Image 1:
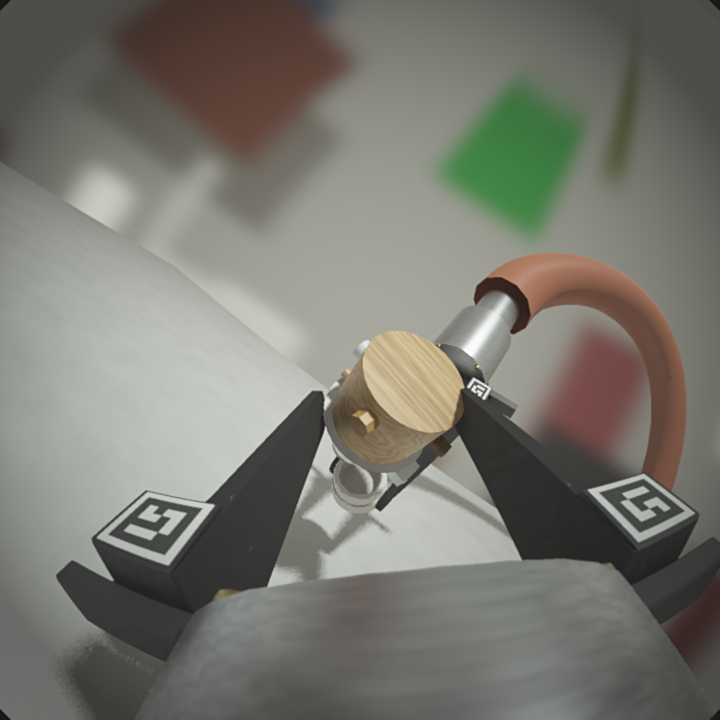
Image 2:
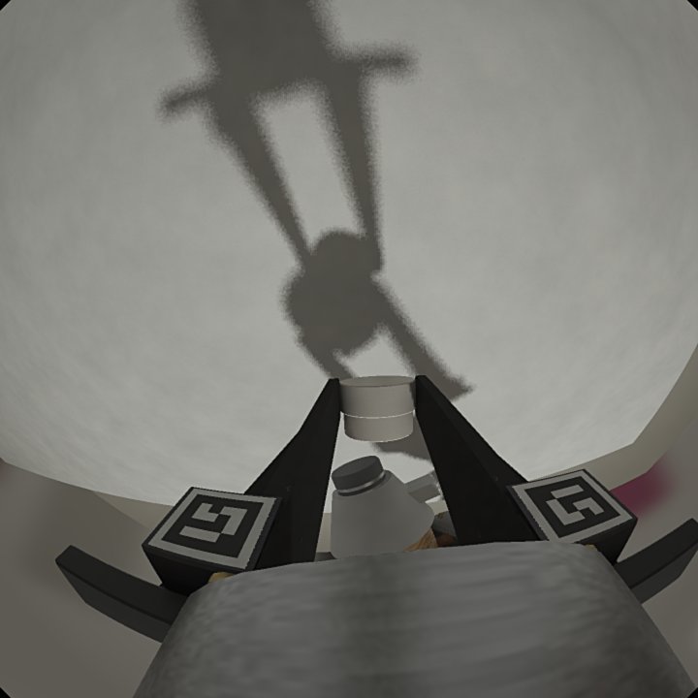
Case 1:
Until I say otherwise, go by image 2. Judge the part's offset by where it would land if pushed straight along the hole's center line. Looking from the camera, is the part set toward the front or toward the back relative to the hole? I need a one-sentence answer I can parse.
It is set toward the front.
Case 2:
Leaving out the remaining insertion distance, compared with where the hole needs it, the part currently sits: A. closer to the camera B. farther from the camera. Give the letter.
A
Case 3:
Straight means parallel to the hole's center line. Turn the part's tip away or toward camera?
toward
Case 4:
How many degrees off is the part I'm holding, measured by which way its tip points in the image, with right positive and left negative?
-19°
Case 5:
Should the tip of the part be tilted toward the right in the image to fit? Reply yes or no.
yes
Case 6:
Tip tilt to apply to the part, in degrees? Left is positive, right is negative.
-19°
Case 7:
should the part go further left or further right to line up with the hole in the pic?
further right
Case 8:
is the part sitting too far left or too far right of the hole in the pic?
too far left
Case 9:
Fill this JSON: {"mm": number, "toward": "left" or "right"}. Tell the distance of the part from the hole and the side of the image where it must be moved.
{"mm": 12, "toward": "right"}
